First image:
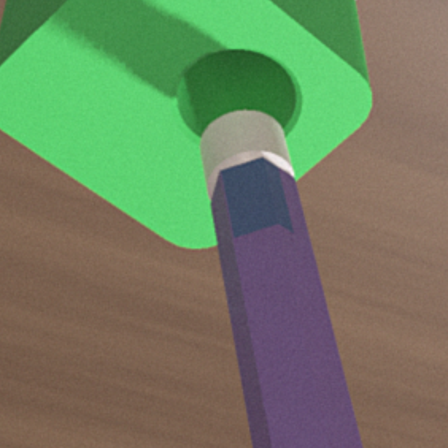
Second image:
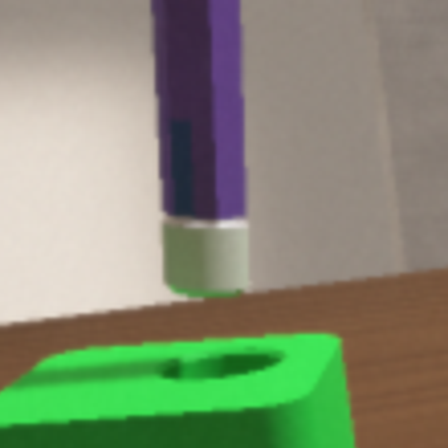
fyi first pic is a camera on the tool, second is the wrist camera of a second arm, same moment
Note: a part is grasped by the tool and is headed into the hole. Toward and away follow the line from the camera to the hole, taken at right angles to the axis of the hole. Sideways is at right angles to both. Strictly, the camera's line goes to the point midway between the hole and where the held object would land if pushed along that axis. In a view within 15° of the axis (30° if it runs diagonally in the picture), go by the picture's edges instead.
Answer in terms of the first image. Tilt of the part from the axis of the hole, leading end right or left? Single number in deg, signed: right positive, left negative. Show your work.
Leading end at (241, 138)
30 mm back along its center line: (278, 314)
If it were straight, that would be at (246, 303)
The difference has a component of 32.2 px right
At about 9.57 px/mm, that's 32.2 / 9.57 = 3.4 mm
Its tail end leans asin(3.4 / 30) = 7° that way, so its leading end points left
Answer: -7

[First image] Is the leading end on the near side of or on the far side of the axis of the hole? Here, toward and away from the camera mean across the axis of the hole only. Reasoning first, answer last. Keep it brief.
The first image: leading end at (241, 138), hole at (236, 102)
The second image: leading end at (207, 291), hole at (220, 363)
Let g be the gap along the axis, d the offset away from the first image's camera, and s the offset to the right in the first image
s ≈ 0.4 mm
In the first image it looks 4.4 mm out along the axis: 0.55 g + 0.83 d = 4.4
In the second image it looks 9.1 mm out along the axis: 0.97 g - 0.19 d + 0.11 s = 9.1
Solving: g = 9.2 mm, d = -0.8 mm
Answer: near side

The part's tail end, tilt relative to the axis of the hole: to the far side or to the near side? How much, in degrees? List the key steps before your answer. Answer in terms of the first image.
If it were straight, the part would be seen about 35° from end-on
It's seen about 40° from end-on
Its tail end leans 40 - 35 = 5° to the far side, so its leading end points to the near side
Answer: far side, 5°
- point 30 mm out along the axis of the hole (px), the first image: (241, 253)
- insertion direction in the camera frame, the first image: [-0.12, -0.57, 0.81]
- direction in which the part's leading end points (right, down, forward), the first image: [-0.23, -0.62, 0.75]
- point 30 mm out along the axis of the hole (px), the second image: (177, 123)
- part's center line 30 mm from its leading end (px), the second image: (197, 44)
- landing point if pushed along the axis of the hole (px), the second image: (219, 361)
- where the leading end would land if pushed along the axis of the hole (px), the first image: (239, 97)

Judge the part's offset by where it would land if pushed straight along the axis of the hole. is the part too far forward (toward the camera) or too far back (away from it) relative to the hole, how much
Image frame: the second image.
too far back, 0.9 mm
